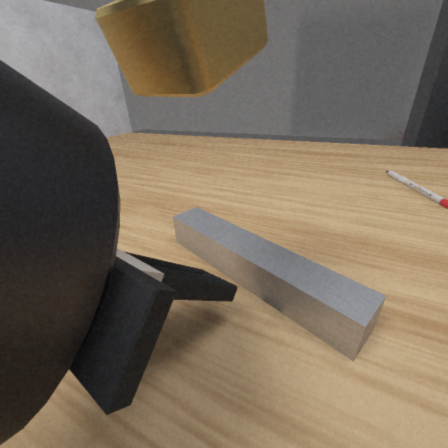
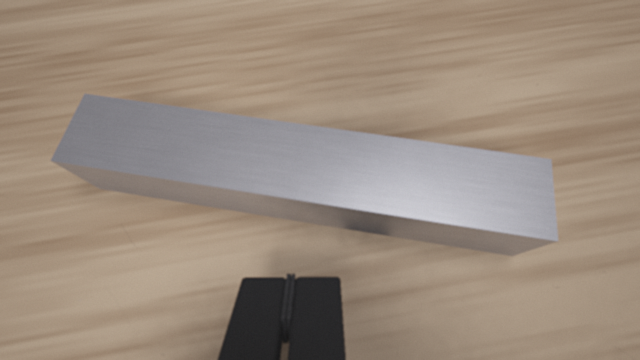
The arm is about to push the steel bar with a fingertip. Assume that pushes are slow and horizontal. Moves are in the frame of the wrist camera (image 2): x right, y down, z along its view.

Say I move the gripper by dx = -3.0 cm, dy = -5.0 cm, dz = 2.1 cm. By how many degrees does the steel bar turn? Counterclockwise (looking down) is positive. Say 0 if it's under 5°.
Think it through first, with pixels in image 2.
The push goes from (291, 285) to (212, 128).
In image 2, it goes mostly up.
The center of mass is at (300, 175). Projected to the push's height, it's at (299, 168).
The push's line passes left of the center of mass.
Pushing up, left of the center of mass, turns it clockwise.
Answer: -16

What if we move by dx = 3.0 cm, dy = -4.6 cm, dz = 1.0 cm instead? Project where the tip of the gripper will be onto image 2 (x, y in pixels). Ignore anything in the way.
(386, 135)

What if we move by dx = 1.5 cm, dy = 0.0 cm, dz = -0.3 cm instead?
(344, 289)

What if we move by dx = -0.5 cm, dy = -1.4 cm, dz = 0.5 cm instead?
(278, 236)
